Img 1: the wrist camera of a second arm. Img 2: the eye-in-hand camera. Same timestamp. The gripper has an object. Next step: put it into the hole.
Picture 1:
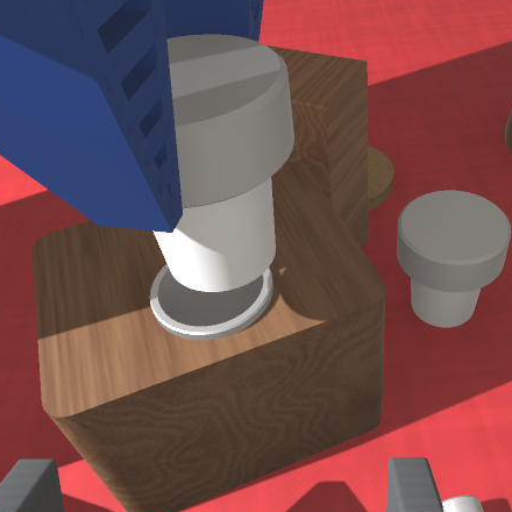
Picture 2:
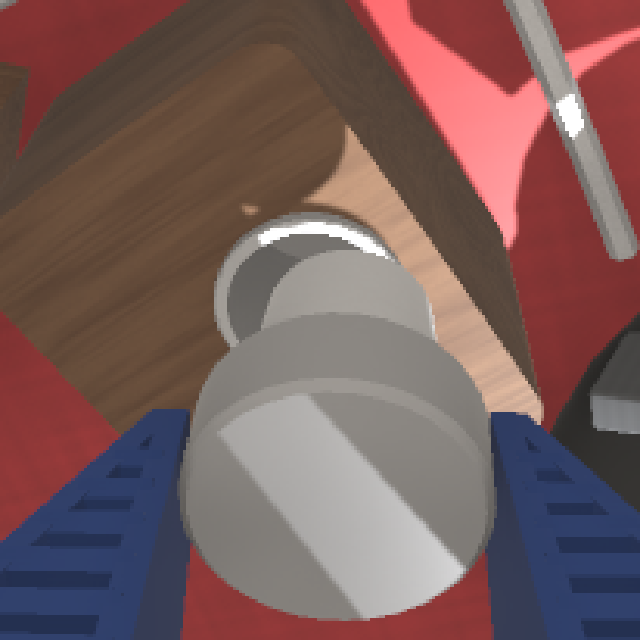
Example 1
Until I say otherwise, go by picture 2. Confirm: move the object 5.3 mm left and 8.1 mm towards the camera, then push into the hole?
Not yet. That move goes the wrong way. Swing the object's tail end 2 deg right, pivoting on its tip. Shift the object 5.3 mm left and 8.1 mm away from the camera. Then push it straight in.
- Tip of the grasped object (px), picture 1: (222, 252)
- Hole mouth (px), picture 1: (210, 283)
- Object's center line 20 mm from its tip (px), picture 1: (202, 168)
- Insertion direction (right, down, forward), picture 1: [0.09, 0.70, 0.71]
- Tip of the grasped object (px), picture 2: (349, 322)
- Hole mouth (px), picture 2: (311, 307)
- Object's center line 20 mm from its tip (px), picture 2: (343, 415)
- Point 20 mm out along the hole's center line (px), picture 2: (306, 388)
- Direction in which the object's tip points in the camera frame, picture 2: [0.05, -0.65, 0.76]
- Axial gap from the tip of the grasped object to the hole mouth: 16.6 mm
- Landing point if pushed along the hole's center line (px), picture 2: (349, 260)
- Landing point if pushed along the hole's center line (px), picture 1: (236, 306)

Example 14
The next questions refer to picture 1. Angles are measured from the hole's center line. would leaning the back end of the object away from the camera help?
no

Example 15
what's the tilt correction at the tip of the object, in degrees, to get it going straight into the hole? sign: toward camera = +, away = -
-2°

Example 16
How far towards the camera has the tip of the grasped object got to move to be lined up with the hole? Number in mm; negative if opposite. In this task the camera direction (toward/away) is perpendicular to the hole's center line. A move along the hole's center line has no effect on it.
-8.7

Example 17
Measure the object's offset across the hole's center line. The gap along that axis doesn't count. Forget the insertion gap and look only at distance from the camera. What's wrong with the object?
Too close to the camera.
